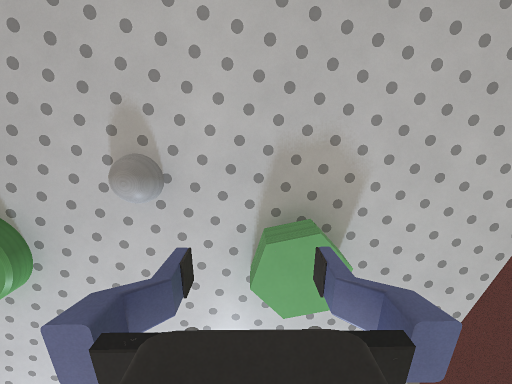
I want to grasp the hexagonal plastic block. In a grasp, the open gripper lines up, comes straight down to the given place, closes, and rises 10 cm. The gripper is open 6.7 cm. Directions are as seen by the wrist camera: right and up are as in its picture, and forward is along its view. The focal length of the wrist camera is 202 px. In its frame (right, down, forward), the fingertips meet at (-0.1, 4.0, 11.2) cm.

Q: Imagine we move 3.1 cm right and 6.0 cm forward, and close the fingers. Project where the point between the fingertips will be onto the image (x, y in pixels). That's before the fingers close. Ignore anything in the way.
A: (290, 238)

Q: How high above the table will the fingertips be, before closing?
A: 1.8 cm

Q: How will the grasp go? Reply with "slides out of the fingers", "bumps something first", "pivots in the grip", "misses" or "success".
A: bumps something first

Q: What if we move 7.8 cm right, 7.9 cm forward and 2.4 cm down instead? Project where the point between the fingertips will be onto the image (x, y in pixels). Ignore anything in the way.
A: (337, 259)
